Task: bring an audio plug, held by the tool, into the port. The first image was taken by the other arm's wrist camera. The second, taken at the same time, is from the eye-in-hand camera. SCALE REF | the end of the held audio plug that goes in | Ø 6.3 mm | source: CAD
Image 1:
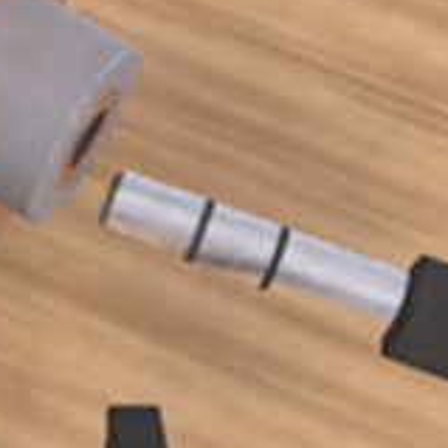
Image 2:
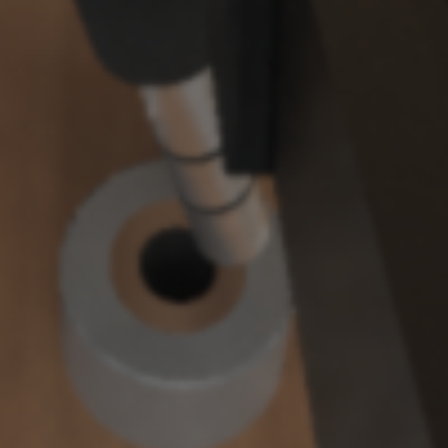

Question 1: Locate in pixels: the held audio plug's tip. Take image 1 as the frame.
(106, 197)
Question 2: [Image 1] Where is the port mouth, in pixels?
(87, 138)
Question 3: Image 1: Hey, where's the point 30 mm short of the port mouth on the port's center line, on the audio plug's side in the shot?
(355, 298)
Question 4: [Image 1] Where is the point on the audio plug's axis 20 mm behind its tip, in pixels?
(302, 269)
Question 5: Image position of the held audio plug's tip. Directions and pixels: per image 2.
(233, 233)
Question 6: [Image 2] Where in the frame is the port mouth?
(178, 265)
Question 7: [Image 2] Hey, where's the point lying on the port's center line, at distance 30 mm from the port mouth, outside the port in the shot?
(193, 64)
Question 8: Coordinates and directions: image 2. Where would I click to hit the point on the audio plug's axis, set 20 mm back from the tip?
(188, 100)
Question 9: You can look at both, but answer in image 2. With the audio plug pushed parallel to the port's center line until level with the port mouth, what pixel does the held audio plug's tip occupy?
(230, 262)
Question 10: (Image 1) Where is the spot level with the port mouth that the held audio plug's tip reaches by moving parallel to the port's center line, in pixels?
(63, 171)
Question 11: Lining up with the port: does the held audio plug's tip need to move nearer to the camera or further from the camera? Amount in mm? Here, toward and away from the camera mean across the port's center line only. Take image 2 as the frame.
0.8 mm nearer
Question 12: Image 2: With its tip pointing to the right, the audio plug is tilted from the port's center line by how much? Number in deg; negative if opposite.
13.0
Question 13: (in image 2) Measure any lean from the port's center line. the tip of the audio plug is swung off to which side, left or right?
right
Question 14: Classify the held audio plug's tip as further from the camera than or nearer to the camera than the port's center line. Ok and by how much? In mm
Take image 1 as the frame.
2.0 mm nearer
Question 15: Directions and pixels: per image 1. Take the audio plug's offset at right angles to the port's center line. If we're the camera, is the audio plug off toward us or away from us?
toward us
